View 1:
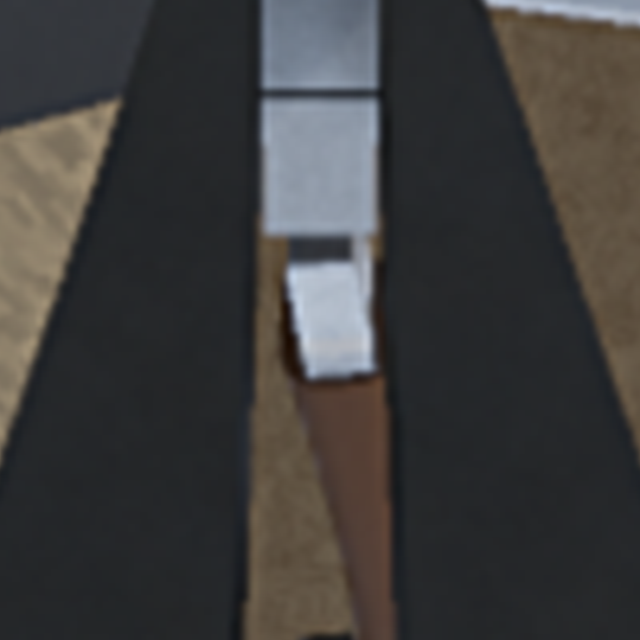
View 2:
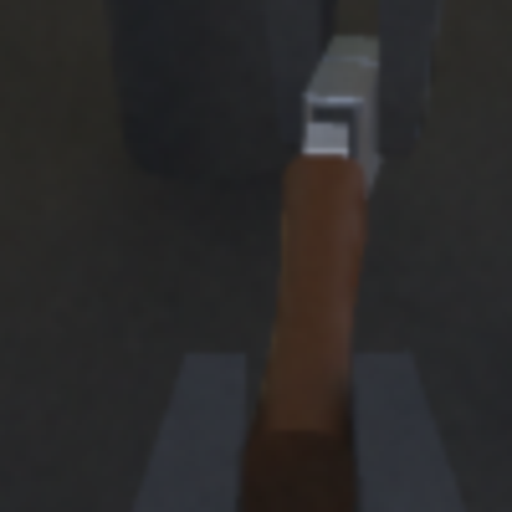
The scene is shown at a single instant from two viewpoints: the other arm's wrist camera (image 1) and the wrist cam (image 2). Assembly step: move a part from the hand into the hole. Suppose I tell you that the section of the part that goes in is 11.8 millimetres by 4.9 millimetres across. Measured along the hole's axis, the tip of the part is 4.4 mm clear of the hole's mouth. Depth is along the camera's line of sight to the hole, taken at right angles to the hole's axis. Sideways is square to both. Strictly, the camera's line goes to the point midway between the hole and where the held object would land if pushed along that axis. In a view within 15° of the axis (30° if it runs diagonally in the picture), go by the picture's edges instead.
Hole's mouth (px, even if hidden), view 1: (320, 170)
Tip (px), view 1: (320, 213)
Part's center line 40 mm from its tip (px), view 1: (382, 530)
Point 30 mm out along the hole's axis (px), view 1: (320, 432)
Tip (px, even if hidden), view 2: (328, 166)
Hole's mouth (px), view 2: (334, 152)
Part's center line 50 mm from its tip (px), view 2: (309, 381)
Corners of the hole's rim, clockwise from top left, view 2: (313, 106), (355, 109), (354, 198), (313, 195)
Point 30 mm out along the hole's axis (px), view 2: (288, 260)
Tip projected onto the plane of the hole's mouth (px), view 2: (334, 152)
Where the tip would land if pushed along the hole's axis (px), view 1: (320, 170)

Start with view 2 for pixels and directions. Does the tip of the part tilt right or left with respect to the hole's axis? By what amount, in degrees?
Left, 7 degrees
